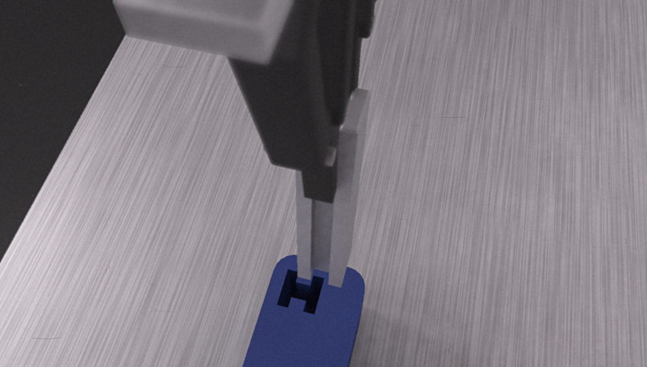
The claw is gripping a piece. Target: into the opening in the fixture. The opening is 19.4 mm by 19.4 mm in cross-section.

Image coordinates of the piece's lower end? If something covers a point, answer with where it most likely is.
[324, 264]

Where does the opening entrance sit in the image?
[300, 291]

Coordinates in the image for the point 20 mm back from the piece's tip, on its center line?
[326, 239]

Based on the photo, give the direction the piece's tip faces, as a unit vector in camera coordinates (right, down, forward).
[-0.03, 0.61, 0.79]

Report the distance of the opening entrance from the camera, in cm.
29.1 cm

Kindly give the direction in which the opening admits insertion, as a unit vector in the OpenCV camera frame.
[0.01, 0.50, 0.87]

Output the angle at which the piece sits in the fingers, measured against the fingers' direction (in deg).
8

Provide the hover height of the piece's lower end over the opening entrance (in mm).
42.3

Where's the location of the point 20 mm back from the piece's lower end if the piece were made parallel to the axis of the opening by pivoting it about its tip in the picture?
[324, 245]

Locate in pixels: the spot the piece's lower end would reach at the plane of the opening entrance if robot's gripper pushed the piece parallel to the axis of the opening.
[325, 296]

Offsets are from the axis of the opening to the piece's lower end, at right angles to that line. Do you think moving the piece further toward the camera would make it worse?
Yes

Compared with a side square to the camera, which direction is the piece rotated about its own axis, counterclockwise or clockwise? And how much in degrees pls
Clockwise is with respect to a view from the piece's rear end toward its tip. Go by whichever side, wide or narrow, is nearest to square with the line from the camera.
12° clockwise

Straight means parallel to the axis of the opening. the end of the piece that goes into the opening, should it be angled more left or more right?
right

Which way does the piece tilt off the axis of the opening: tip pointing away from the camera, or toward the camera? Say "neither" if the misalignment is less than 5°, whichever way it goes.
toward

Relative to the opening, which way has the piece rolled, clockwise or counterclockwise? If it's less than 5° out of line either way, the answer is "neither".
neither

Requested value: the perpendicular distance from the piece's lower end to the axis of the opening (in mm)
12.5
